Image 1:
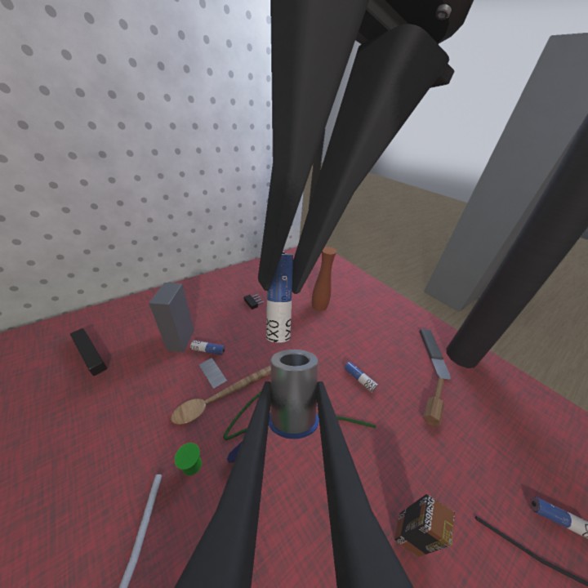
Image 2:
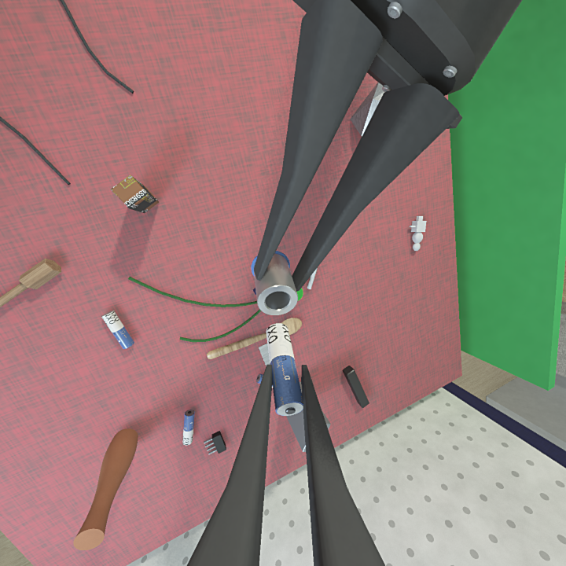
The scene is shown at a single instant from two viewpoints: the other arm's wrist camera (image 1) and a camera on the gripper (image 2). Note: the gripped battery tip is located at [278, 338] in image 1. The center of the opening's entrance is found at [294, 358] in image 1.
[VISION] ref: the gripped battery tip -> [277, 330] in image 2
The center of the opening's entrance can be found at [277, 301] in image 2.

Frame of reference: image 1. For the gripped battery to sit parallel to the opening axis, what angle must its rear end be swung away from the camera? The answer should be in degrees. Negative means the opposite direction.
1
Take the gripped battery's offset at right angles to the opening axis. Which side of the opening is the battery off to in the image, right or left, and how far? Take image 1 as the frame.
Left, 9.2 mm
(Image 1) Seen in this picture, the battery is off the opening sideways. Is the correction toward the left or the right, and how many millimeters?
Toward the right, 9.2 mm
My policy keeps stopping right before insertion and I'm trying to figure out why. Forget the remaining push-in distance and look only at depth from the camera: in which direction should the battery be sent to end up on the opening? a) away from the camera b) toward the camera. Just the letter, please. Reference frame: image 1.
b
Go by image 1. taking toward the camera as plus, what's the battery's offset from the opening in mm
-20.9 mm
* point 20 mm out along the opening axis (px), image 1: [295, 321]
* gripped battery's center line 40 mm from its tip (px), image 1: [280, 271]
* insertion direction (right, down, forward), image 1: [-0.02, 0.98, 0.19]
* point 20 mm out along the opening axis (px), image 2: [283, 327]
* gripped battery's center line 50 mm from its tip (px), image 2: [290, 409]
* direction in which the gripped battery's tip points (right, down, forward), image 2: [-0.14, -0.61, 0.78]
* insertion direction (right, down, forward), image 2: [-0.16, -0.63, 0.76]
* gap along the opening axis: 0.0031 m
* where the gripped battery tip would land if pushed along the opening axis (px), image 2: [276, 326]
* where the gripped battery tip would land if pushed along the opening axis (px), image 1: [278, 343]
